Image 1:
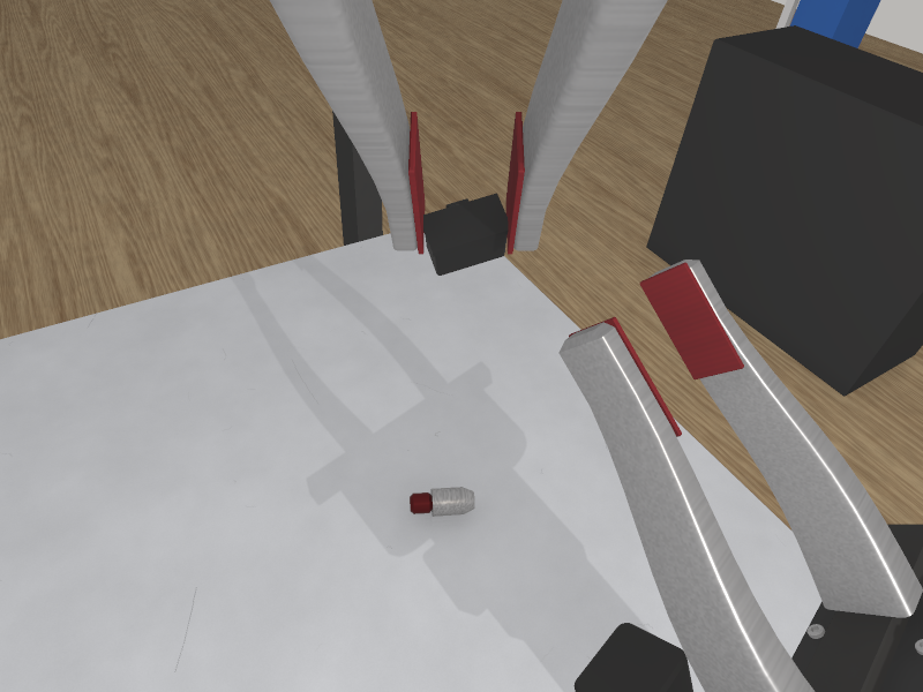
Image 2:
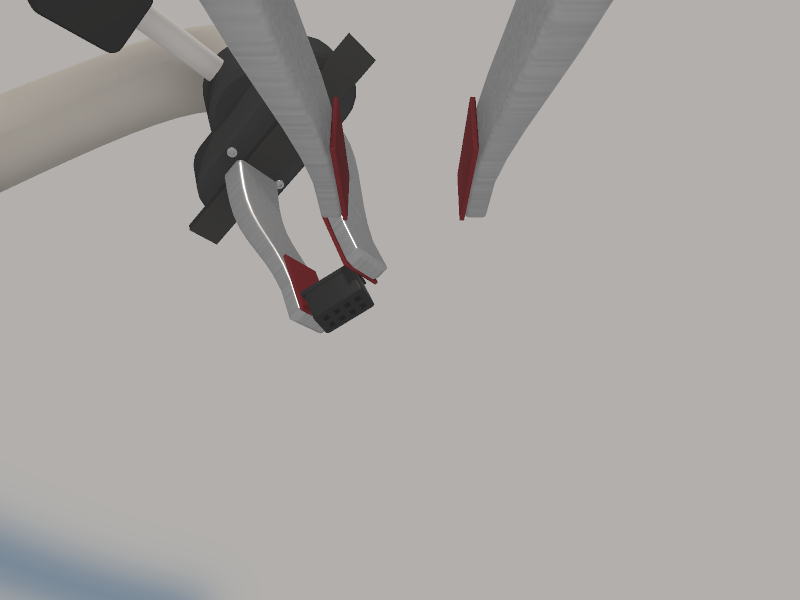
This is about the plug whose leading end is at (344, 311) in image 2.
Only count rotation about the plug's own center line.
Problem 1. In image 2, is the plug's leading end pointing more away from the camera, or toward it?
Toward
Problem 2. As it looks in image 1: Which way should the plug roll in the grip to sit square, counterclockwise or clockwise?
Clockwise
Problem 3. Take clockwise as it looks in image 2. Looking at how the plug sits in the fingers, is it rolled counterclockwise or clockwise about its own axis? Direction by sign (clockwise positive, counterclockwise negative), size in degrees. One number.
19
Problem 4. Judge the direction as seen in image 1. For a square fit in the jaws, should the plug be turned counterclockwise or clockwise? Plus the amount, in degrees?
19° clockwise
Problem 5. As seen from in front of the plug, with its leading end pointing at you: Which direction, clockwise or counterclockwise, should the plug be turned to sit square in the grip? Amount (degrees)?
19° counterclockwise
